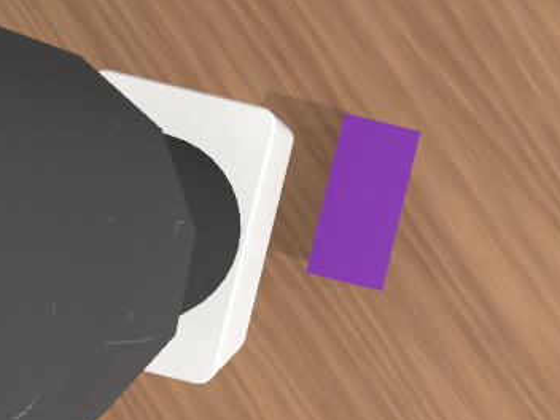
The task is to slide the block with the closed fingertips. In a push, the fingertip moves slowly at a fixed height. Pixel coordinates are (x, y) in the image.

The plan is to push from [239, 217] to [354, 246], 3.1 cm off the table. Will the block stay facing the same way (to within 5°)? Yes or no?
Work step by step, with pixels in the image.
In the image, it goes mostly right.
The center of mass is at [364, 202].
The push's line passes below the center of mass.
Pushing right, below the center of mass, turns it counterclockwise.
Answer: No
